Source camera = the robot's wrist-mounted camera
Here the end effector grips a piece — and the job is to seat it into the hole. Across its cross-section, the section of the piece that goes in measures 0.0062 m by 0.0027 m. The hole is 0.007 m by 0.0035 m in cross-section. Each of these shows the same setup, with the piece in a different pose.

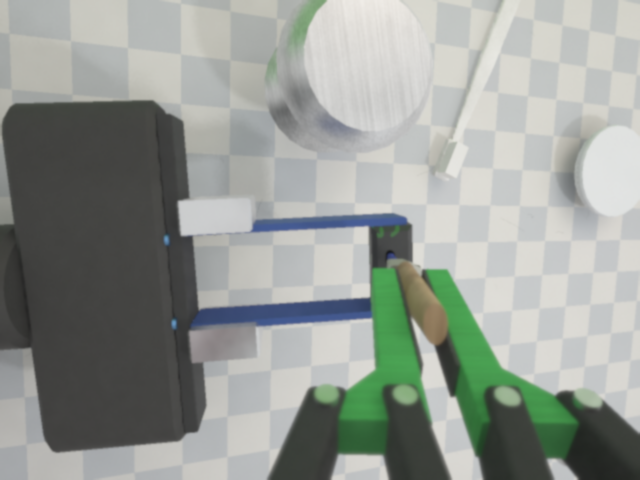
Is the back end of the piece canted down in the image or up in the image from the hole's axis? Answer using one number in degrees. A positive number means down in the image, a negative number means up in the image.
0
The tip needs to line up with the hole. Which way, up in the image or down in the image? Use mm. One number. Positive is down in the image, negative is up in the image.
0
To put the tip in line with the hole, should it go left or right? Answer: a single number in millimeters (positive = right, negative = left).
0
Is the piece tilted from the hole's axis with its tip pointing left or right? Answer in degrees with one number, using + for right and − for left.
0

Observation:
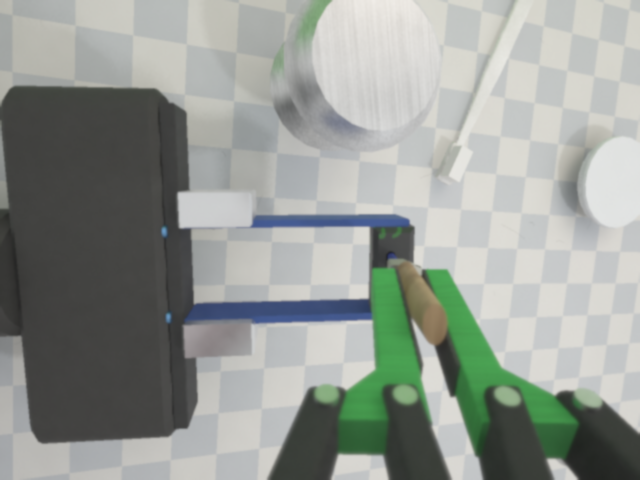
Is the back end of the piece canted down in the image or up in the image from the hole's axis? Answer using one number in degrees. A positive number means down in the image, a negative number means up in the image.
0
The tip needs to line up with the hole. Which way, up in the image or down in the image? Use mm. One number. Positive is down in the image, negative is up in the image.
0
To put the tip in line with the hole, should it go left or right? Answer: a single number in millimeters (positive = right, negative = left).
0
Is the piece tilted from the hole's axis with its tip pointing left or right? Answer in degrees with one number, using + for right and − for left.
0

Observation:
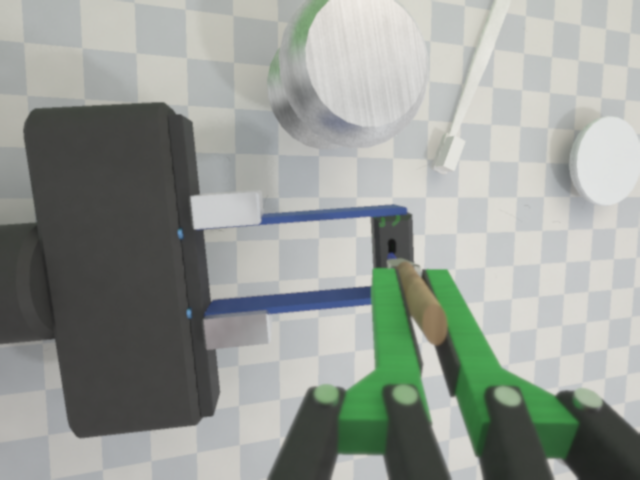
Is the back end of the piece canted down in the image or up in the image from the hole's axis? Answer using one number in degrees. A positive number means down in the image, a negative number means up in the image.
0
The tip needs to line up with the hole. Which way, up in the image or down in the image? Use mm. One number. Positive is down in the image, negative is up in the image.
-3
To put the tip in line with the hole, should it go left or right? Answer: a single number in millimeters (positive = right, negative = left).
2
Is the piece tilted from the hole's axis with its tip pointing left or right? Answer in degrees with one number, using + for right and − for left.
0

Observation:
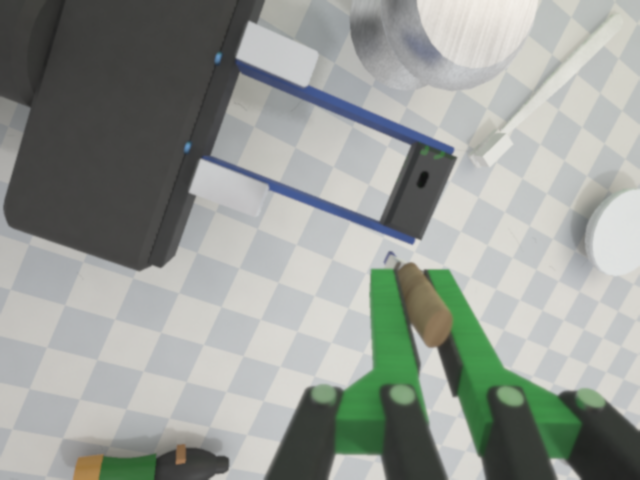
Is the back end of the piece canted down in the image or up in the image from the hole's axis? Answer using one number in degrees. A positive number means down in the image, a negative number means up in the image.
2
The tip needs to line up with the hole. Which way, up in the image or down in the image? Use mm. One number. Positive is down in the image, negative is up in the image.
-31
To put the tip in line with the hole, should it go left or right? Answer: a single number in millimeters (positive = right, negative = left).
13
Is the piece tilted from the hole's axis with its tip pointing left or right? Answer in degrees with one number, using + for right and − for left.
-1

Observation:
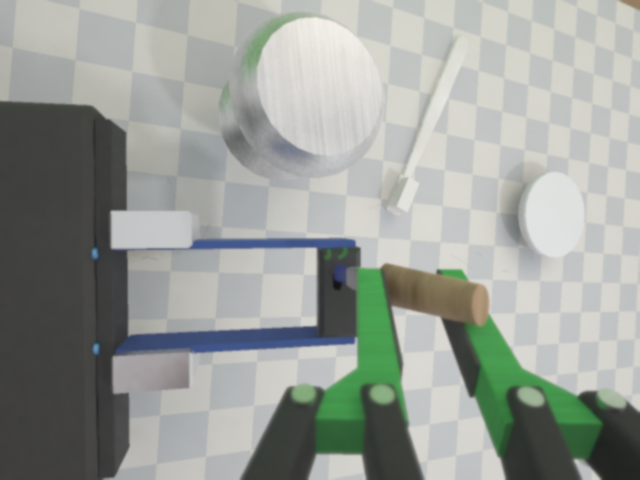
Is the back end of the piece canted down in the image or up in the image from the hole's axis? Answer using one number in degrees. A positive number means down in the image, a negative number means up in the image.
0
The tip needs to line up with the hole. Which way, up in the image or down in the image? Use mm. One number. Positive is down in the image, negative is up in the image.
4
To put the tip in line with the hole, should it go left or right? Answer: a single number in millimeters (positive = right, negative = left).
0
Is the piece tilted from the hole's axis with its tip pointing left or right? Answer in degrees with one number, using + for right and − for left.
-22

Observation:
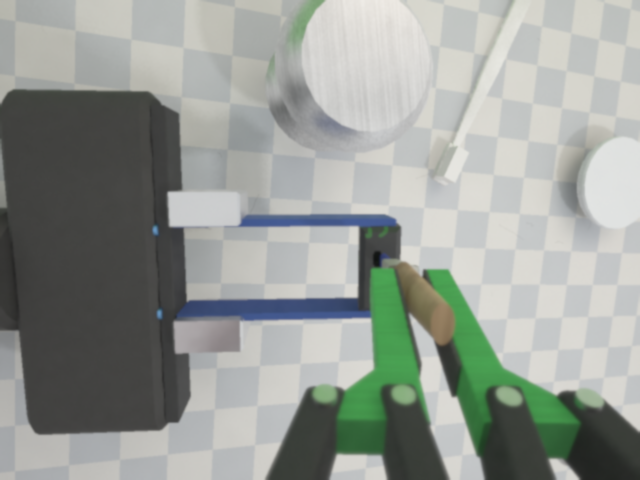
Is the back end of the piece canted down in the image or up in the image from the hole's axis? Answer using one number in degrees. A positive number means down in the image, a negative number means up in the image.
0
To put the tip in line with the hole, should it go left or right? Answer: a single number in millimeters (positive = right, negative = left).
-2
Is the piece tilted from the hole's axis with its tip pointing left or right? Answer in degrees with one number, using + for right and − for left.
-5

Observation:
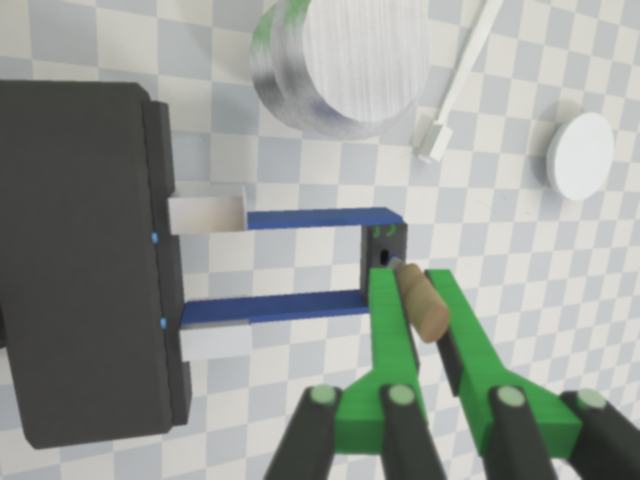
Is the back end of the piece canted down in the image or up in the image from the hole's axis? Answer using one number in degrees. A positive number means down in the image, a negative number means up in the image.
-7
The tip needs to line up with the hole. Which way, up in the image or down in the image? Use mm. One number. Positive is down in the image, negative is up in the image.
0
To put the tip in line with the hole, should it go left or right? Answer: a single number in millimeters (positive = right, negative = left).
-2
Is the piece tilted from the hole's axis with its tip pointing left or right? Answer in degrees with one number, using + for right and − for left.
6

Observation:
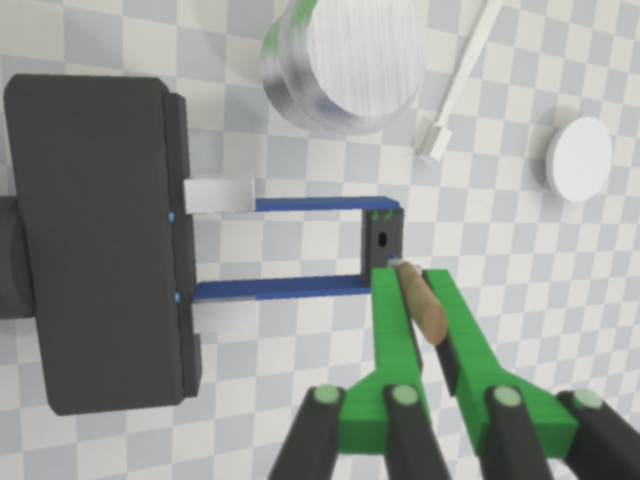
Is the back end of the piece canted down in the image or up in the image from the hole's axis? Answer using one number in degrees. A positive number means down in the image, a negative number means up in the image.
-4
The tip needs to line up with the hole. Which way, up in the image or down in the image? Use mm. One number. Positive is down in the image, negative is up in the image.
-4
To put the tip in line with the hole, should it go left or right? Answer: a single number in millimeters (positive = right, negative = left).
0
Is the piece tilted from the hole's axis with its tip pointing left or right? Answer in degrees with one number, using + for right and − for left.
4
